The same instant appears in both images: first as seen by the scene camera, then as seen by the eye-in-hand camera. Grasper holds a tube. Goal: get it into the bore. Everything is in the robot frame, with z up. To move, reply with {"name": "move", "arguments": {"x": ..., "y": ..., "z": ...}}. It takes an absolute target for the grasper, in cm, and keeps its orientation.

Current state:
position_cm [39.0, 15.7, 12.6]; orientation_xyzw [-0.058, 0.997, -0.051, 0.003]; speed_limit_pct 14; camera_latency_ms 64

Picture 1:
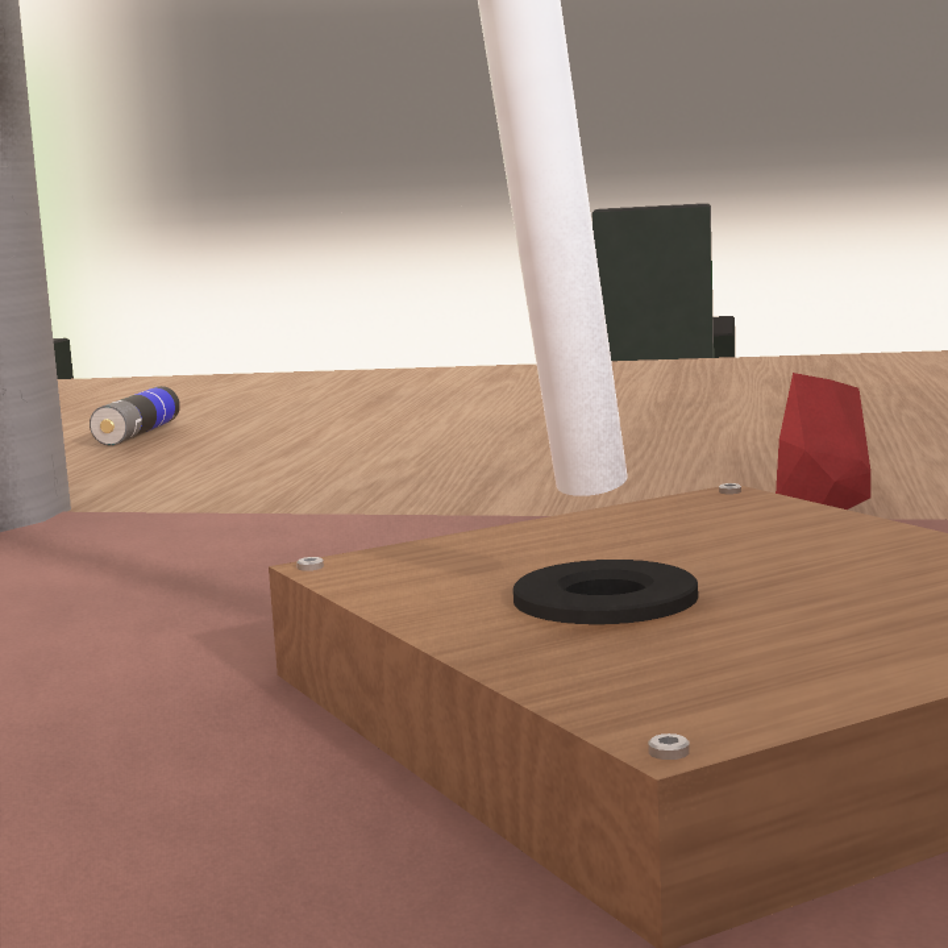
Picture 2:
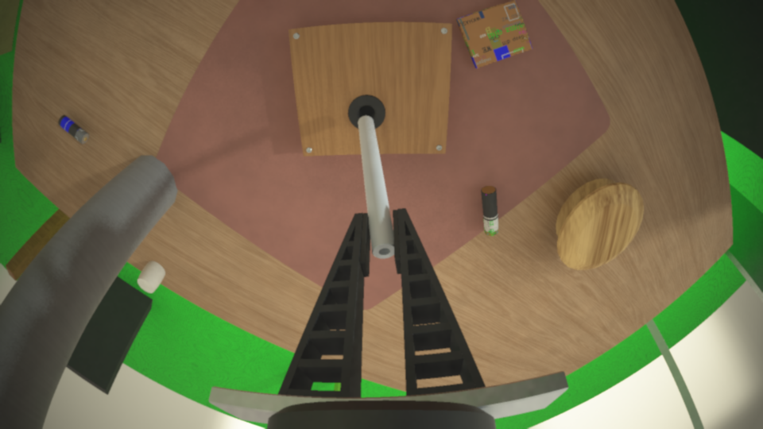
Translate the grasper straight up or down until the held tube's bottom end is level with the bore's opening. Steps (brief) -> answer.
Now at [39.0, 15.7, 12.6]
Move by [0.0, 0.0, -1.6]
x: 39.0 + 0.0 = 39.0
y: 15.7 + 0.0 = 15.7
z: 12.6 - 1.6 = 11.0
So: {"name": "move", "arguments": {"x": 39.0, "y": 15.7, "z": 11.0}}

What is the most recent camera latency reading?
64 ms
